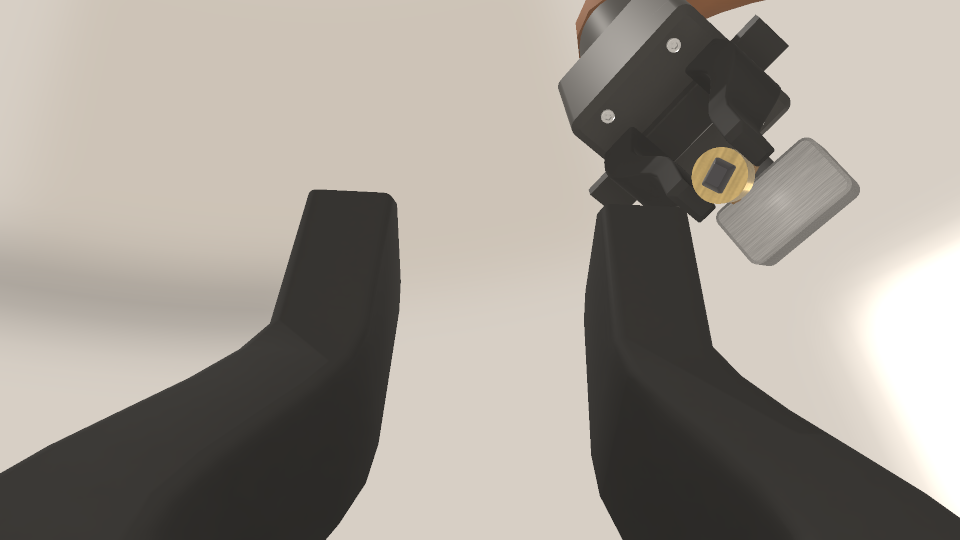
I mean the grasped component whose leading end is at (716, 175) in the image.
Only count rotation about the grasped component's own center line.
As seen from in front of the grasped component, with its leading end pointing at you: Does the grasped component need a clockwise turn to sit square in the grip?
yes
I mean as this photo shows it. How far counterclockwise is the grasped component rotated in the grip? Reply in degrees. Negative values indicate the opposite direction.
17.7
